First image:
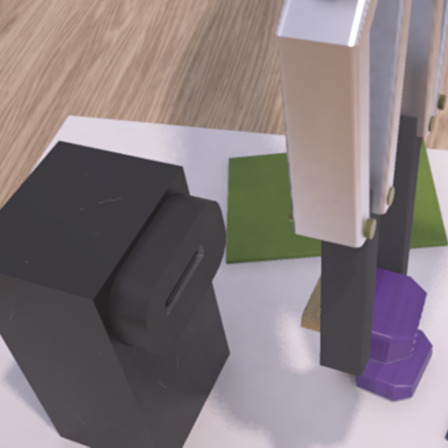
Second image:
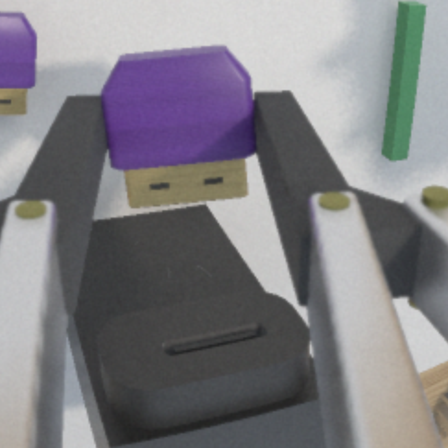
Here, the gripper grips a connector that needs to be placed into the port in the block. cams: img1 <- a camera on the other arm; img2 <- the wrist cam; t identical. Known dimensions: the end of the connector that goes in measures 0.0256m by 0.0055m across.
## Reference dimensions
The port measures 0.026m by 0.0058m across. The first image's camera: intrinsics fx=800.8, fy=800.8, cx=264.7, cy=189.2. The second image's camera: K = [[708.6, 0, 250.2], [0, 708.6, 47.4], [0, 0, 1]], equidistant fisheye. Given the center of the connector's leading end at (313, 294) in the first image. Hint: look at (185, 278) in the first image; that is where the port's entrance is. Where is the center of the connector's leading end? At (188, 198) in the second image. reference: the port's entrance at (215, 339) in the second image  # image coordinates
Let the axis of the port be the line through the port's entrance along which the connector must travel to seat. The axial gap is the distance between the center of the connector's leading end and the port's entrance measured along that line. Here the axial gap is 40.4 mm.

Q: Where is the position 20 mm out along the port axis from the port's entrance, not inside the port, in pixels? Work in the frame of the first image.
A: (243, 293)
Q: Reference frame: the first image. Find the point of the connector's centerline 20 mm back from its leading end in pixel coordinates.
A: (378, 313)
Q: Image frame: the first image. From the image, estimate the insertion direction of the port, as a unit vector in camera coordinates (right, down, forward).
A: [-0.92, -0.19, 0.35]
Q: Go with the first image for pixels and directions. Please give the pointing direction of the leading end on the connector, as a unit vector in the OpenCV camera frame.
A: [-0.94, -0.23, 0.24]
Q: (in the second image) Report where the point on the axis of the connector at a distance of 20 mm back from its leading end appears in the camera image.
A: (178, 109)
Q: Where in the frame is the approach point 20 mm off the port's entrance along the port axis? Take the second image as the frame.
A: (214, 272)
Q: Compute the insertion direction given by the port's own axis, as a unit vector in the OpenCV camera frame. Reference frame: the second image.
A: [-0.01, 0.96, 0.27]
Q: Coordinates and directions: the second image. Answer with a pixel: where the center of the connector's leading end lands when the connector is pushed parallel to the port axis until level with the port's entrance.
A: (193, 344)
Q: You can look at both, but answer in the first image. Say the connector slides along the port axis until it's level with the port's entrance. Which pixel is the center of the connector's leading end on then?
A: (192, 264)
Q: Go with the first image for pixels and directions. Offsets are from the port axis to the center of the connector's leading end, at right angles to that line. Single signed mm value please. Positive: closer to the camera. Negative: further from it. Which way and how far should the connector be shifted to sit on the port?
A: 2.8
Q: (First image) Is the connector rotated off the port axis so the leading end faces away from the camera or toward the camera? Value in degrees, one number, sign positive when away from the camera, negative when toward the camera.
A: -7
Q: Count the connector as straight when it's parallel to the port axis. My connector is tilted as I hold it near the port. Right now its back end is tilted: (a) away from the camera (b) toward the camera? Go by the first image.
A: a
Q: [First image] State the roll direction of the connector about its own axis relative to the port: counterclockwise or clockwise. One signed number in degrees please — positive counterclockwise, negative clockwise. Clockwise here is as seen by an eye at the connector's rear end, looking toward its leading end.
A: -15
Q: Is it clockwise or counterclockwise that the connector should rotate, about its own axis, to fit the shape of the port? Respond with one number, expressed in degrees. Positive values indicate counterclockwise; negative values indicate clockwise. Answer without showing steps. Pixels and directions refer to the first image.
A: 15
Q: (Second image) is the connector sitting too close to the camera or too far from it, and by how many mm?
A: too close to the camera, 1.9 mm
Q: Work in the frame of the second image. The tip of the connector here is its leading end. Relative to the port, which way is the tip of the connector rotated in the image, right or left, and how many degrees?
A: Right, 5 degrees
